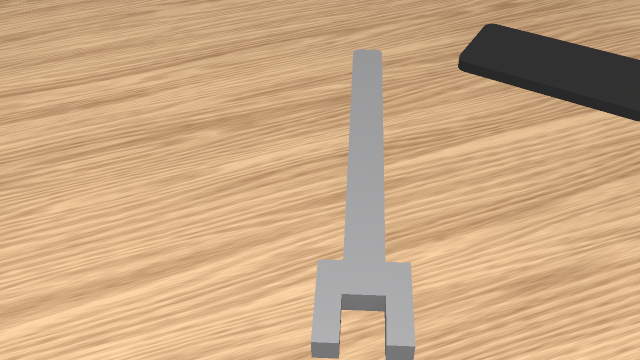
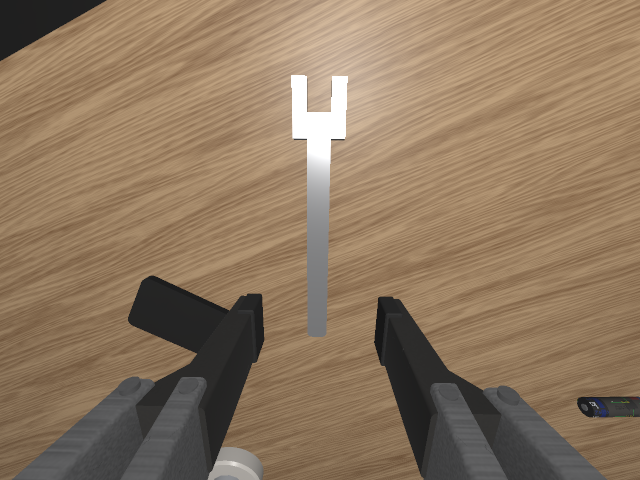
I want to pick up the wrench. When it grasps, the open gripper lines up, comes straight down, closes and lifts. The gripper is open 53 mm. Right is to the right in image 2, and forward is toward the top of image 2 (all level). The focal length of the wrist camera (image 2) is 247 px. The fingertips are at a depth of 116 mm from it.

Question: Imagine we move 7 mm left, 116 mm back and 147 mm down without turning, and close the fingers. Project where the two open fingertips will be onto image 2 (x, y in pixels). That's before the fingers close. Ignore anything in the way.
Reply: (292, 332) and (337, 333)

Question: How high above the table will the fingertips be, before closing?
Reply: 5 mm

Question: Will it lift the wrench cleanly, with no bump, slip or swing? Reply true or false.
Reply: false

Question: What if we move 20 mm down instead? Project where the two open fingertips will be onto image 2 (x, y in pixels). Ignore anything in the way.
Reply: (271, 297) and (368, 299)

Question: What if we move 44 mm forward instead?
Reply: (257, 226) and (382, 229)
